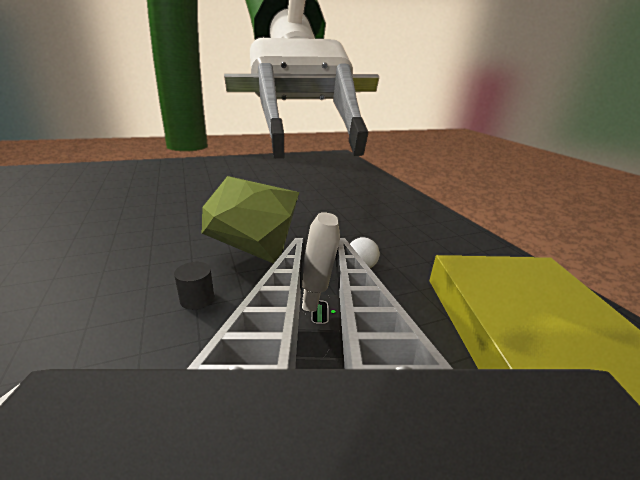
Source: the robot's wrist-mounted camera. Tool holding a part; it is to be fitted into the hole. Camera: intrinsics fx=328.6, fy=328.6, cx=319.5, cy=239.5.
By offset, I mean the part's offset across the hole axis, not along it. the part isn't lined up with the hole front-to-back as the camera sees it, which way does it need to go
back, away from the camera
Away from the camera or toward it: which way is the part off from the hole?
toward
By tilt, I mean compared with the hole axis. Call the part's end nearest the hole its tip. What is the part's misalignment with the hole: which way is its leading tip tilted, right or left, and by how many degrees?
Left, 7.9 degrees
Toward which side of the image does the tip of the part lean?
Left
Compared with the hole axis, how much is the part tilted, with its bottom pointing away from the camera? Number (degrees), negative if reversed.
0.2
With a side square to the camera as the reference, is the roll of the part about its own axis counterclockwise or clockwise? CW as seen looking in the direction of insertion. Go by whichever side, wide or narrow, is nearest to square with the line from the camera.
counterclockwise
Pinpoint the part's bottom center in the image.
[309, 300]
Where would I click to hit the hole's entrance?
[319, 311]
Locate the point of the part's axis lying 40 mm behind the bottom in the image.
[326, 224]
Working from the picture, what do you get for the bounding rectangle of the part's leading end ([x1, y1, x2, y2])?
[301, 290, 317, 312]
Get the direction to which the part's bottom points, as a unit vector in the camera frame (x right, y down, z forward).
[-0.19, 0.86, 0.48]
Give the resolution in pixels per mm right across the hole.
2.1
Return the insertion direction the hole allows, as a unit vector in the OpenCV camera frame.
[-0.05, 0.87, 0.48]
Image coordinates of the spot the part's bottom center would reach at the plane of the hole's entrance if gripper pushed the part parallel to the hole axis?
[309, 314]
